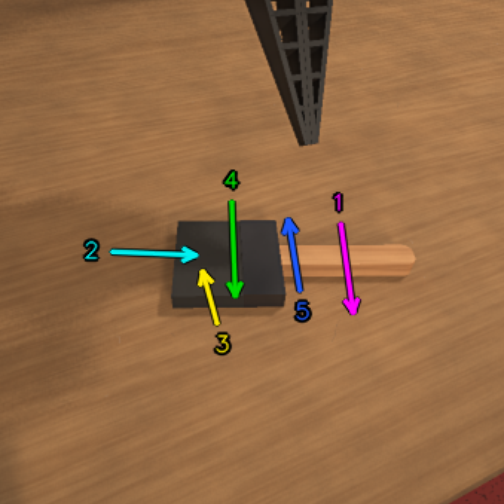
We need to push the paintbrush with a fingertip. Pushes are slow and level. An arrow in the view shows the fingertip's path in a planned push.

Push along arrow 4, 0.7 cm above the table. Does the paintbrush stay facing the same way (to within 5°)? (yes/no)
no
